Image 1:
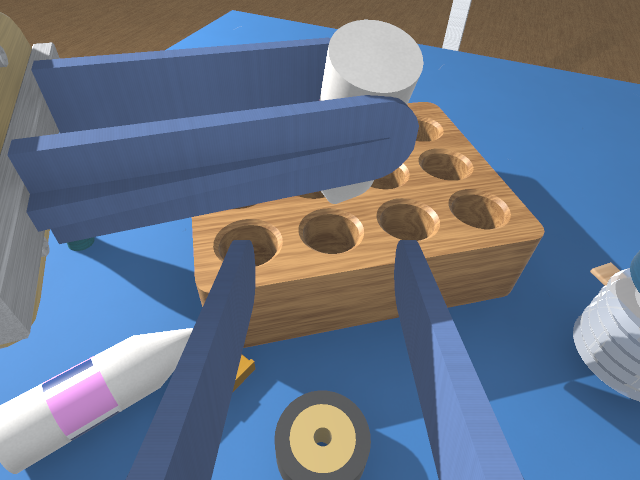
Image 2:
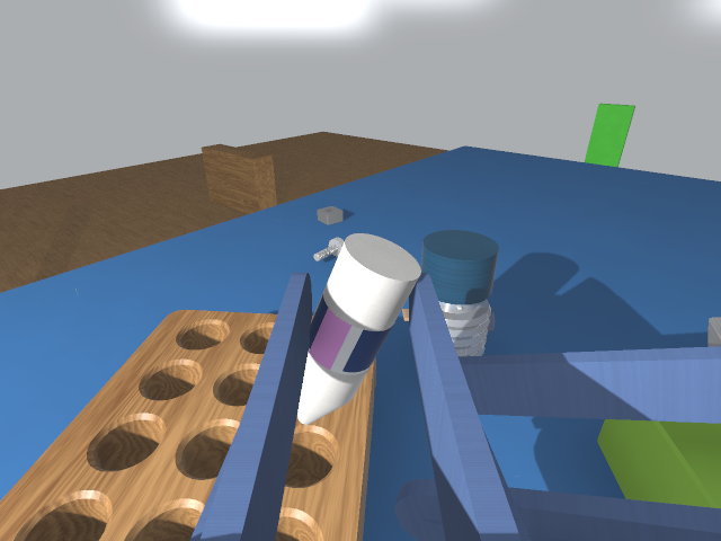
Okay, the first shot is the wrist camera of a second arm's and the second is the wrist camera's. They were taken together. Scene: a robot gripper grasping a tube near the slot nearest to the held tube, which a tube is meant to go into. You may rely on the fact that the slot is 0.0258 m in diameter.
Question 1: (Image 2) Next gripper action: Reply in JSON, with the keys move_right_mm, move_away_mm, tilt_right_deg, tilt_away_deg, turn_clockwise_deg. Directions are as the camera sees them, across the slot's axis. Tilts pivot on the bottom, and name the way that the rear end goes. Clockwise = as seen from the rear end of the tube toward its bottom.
{"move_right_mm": -2.2, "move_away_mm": 1.3, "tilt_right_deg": -21, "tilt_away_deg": 7, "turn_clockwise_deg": 0}
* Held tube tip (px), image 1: x=334, y=197
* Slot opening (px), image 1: x=331, y=230
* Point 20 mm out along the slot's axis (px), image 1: x=333, y=195
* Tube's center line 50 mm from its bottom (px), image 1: x=357, y=118
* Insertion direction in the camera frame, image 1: [-0.04, 0.70, 0.71]
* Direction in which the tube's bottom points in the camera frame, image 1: [-0.12, 0.39, 0.91]
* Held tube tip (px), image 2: x=305, y=417
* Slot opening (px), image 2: x=303, y=454
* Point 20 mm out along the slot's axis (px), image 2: x=299, y=418
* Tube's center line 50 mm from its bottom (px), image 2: x=353, y=319
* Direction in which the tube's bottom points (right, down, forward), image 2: [-0.37, 0.80, 0.47]
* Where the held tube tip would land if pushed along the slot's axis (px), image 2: x=308, y=455
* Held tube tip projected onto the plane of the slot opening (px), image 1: x=331, y=233
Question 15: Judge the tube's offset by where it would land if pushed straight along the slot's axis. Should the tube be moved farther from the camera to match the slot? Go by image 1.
Yes
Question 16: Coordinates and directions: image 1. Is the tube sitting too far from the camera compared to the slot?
No
